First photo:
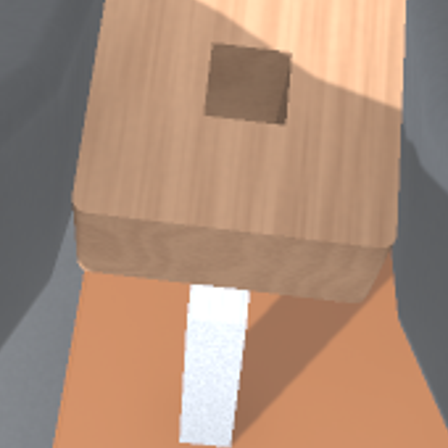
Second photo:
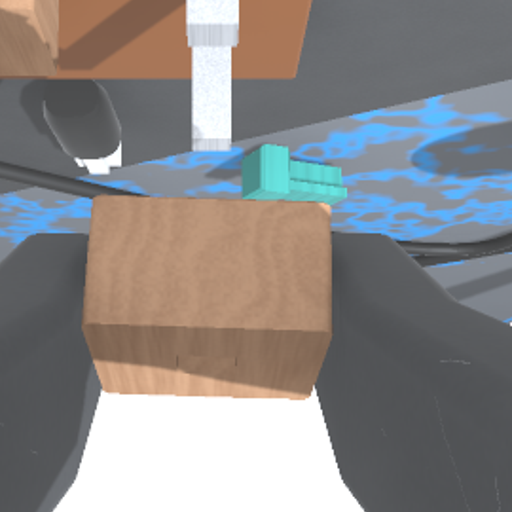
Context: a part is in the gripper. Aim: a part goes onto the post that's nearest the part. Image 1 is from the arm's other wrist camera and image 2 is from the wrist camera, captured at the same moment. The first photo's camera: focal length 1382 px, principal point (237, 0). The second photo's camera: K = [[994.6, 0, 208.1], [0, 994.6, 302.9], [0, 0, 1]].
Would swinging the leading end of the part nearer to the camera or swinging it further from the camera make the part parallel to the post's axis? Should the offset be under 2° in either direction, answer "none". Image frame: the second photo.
Nearer
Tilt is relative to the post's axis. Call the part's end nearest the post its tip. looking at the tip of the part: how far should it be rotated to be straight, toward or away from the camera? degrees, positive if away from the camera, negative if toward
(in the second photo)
-11°
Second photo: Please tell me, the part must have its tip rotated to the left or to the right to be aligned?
To the left.
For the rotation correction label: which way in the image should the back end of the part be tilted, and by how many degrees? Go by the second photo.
Right, 2°
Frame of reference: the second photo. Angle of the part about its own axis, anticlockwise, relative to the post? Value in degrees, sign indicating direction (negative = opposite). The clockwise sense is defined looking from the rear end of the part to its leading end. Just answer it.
0
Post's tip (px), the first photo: (219, 294)
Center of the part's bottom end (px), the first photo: (235, 153)
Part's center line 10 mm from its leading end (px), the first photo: (244, 107)
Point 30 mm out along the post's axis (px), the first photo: (235, 129)
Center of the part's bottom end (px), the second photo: (210, 246)
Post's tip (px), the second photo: (212, 35)
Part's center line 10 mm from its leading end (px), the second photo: (207, 327)
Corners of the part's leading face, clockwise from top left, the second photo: (91, 193), (332, 200), (308, 290), (112, 284)
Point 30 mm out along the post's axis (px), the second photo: (212, 277)
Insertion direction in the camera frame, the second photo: [0.00, -0.98, 0.18]
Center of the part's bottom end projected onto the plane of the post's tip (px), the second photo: (210, 35)
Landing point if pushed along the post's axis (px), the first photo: (221, 295)
